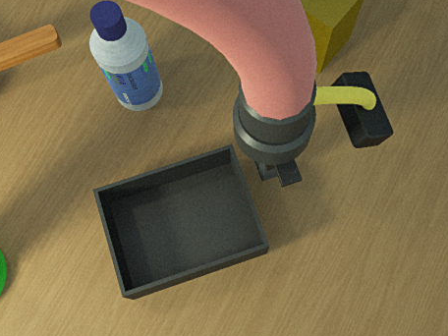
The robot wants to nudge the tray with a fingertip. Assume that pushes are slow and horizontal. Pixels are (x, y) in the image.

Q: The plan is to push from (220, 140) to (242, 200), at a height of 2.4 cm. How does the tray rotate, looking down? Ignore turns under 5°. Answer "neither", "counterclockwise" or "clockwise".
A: clockwise
